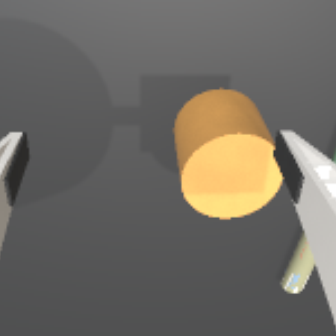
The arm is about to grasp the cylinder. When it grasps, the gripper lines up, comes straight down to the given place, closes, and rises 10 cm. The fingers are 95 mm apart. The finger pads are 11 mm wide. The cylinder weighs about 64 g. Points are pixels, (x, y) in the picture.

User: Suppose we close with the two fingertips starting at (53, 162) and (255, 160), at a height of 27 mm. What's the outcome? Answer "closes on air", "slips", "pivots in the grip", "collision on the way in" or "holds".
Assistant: collision on the way in
